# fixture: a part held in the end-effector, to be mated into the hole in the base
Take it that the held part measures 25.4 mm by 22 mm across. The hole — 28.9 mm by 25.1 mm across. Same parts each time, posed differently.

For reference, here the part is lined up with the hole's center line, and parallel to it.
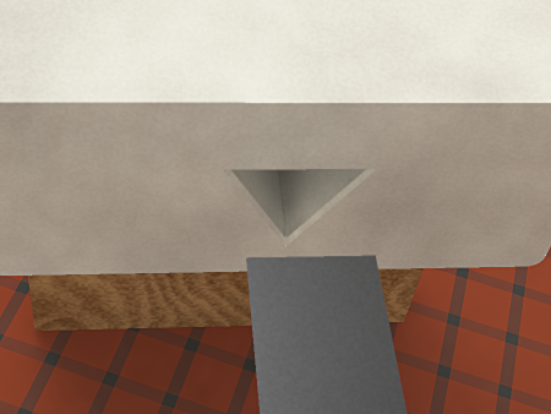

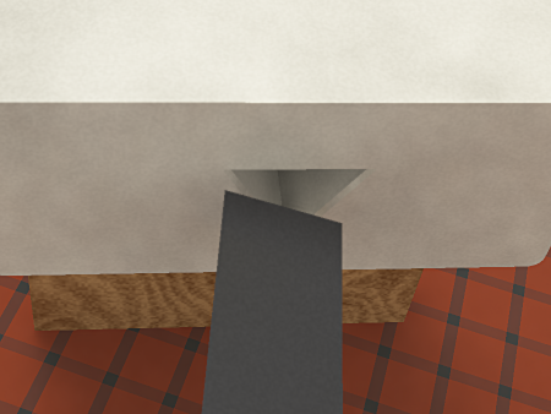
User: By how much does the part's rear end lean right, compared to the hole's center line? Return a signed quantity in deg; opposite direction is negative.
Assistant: -8

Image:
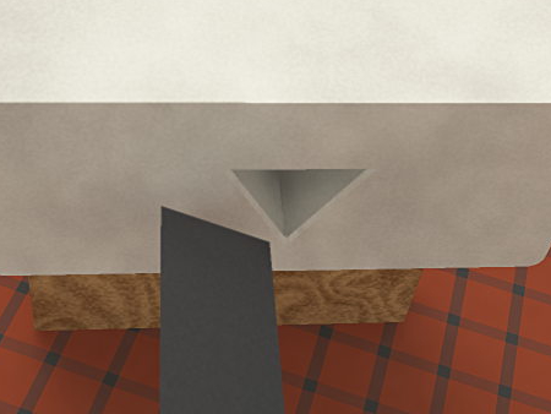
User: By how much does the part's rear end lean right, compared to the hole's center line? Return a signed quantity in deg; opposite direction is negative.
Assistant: -1

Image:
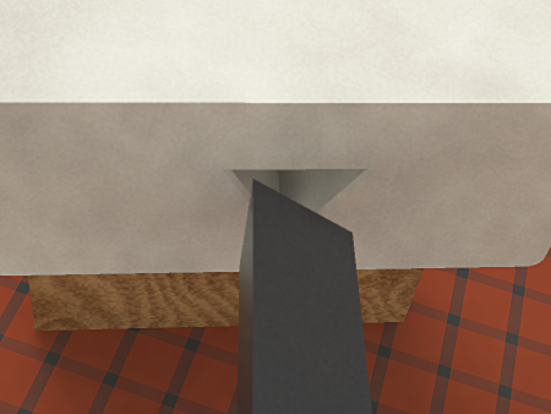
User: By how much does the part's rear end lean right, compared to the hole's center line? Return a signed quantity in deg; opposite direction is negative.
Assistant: -4

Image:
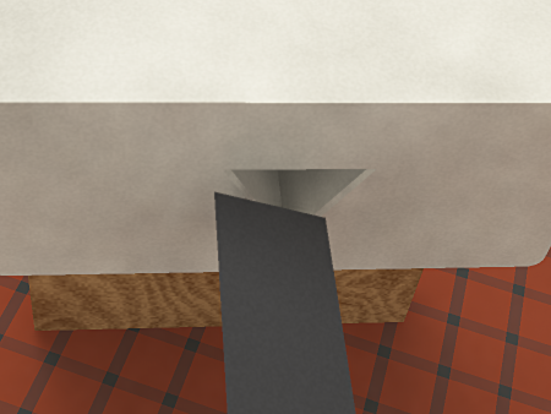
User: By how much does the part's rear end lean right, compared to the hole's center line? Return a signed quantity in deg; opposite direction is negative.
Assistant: 0

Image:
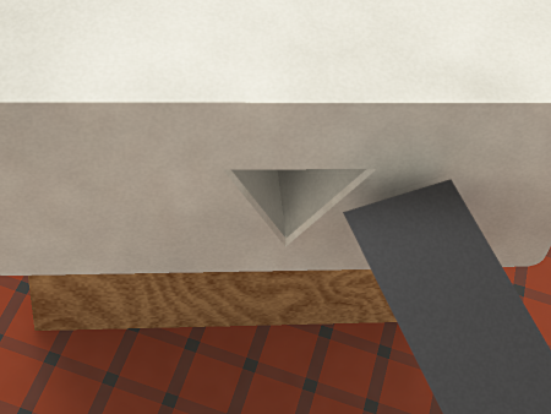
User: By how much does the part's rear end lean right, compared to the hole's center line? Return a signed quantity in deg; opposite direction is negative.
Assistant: +15

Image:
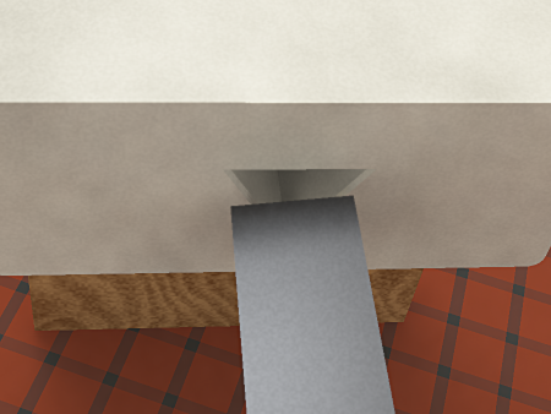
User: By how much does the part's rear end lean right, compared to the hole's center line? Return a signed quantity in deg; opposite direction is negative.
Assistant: 0

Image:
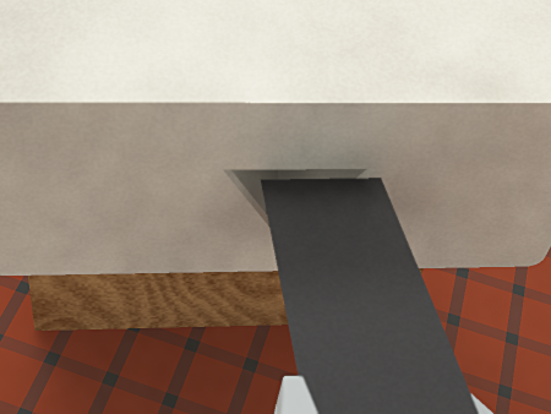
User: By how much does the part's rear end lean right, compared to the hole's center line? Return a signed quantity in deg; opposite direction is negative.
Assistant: +4
